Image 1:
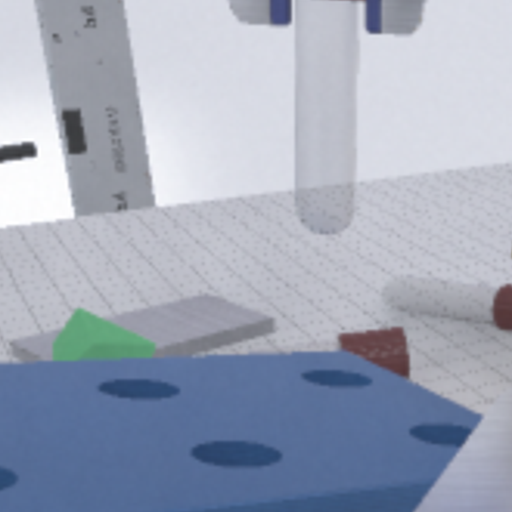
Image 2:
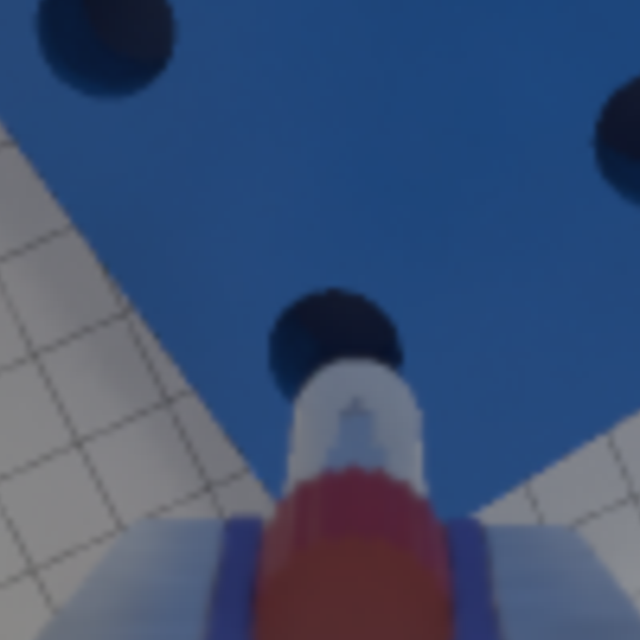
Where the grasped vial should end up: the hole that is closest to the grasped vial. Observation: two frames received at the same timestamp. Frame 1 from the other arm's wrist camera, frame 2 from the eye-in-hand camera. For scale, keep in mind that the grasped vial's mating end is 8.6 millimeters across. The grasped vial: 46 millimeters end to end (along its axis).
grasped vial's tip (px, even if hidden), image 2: (356, 407)
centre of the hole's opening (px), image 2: (334, 355)

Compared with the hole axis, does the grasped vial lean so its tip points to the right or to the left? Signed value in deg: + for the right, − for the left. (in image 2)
-3
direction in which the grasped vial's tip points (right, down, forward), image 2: [-0.02, -0.32, 0.95]
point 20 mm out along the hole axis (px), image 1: (348, 249)
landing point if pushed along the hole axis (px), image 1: (314, 379)
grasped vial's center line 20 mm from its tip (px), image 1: (326, 94)
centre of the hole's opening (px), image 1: (337, 378)

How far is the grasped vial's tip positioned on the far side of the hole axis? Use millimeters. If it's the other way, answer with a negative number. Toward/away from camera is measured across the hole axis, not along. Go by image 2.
-3

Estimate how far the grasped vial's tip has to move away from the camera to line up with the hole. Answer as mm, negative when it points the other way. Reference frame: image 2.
3
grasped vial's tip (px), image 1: (325, 234)
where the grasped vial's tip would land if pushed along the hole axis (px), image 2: (376, 327)

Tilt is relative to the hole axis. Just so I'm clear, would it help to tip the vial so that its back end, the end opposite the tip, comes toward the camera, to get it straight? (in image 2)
No

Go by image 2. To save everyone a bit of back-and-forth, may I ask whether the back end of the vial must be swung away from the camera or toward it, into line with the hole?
Away
